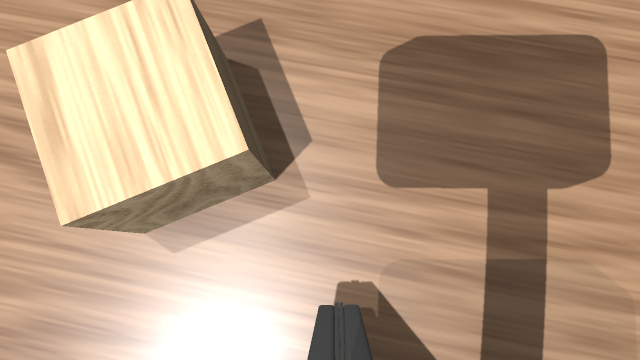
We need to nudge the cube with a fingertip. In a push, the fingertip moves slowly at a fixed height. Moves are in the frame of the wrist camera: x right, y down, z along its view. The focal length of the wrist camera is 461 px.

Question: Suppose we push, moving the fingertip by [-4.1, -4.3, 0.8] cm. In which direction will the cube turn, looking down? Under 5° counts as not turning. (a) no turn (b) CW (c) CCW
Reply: a
